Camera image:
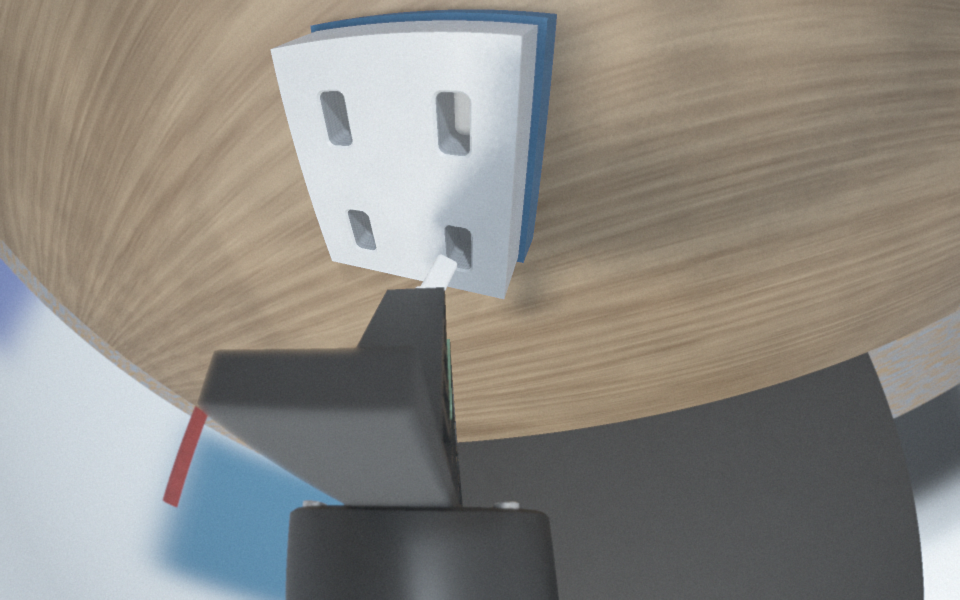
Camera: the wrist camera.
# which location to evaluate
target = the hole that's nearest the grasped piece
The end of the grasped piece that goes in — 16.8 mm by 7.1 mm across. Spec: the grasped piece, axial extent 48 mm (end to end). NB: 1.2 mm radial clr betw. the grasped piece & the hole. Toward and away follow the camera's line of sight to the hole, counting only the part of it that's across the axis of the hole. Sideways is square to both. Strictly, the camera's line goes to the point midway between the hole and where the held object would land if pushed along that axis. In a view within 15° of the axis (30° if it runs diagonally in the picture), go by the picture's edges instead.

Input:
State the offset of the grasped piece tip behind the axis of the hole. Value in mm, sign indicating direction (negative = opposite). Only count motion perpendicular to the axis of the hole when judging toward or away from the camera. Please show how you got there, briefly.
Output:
Tip at (441, 271), hole at (457, 249)
Gap along the axis ≈ 10.0 mm
Pushed straight in, it lands at (451, 252)
Its miss has a component of 4.6 px away from the viewer
Scale that way ≈ 2.0 px/mm
Offset = 4.6 / 2.0 = 2.3 mm
Answer: 2.3
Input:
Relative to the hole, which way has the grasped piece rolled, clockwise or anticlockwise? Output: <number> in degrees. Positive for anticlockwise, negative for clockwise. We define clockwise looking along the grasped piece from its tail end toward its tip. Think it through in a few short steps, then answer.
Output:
Across its tip, its midline runs from (432, 267) to (450, 276)
Matched to the hole, that would run from (432, 269) to (451, 274)
So it's rolled about 23° clockwise
Answer: -23
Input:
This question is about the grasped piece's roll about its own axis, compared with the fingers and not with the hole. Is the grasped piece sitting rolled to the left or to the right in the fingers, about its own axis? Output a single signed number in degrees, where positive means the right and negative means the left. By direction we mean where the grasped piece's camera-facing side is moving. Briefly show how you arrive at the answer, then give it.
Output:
Across its tip, its midline runs from (432, 267) to (450, 276)
Square in the fingers, that would run from (432, 269) to (451, 274)
So it's rolled about 23° to the right
Answer: 23
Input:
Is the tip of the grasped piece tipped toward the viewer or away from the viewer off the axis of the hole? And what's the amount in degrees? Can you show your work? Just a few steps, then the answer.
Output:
If it were straight, the grasped piece would be seen about 50° from end-on
It's seen about 53° from end-on
Its tail end leans 53 - 50 = 3° away from the viewer, so its tip points toward the viewer
Answer: toward, 3°
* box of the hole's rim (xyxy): [443, 225, 471, 272]
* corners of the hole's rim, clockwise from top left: (443, 225), (470, 230), (471, 272), (446, 267)
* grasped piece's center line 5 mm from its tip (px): (435, 282)
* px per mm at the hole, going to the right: 2.9
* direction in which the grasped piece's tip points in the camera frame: [0.31, -0.75, 0.58]
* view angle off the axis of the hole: 46°
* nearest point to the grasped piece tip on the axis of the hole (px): (447, 269)
